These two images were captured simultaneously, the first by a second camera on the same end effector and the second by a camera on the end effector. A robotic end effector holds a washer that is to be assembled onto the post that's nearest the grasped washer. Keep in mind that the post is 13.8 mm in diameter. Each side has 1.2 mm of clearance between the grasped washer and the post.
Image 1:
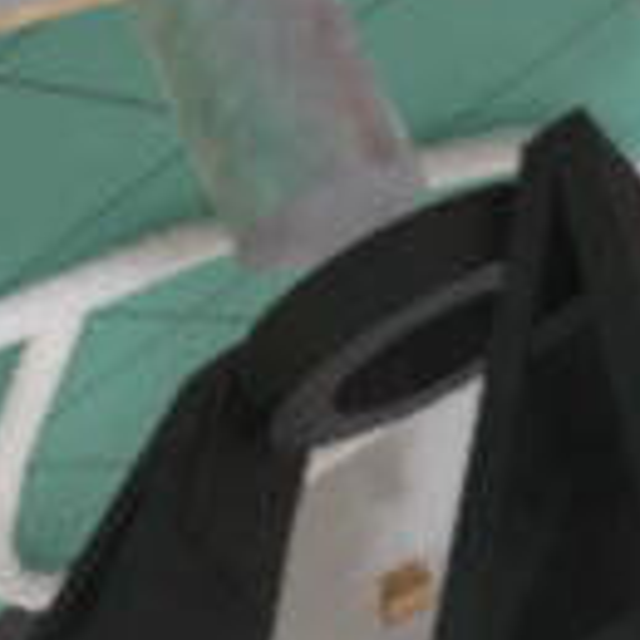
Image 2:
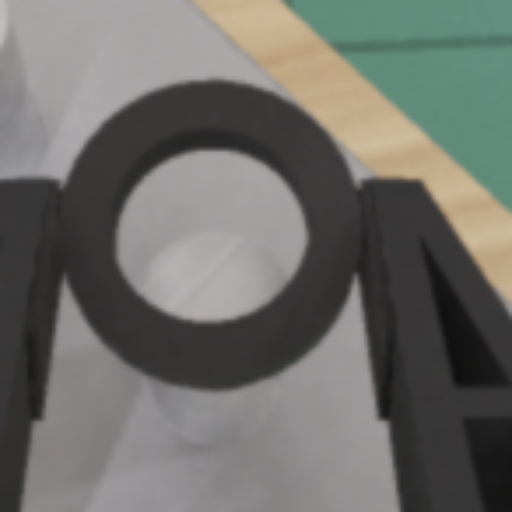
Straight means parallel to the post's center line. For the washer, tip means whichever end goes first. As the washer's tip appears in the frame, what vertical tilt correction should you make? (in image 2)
Tip tilted up
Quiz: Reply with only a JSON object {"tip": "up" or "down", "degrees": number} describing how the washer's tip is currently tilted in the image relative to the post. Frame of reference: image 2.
{"tip": "down", "degrees": 1.9}
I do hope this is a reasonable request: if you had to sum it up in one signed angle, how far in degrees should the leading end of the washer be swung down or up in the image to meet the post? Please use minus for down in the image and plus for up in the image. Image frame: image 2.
+1.9°
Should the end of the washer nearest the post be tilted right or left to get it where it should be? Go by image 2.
left
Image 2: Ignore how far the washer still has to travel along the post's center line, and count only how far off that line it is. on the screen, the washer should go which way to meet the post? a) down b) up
a
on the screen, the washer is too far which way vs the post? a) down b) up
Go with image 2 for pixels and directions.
b
